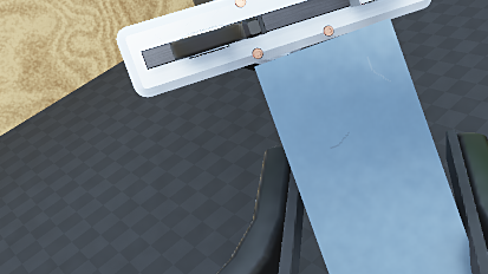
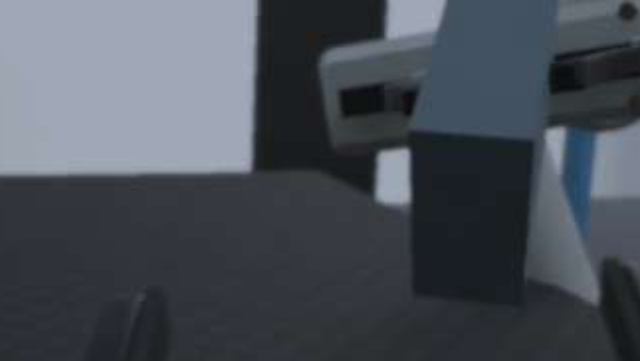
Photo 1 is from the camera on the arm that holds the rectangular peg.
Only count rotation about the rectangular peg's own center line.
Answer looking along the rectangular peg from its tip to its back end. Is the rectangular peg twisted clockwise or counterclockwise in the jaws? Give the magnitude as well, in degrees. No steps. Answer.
16° clockwise

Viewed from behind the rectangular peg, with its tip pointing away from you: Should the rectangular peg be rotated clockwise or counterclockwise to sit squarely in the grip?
clockwise
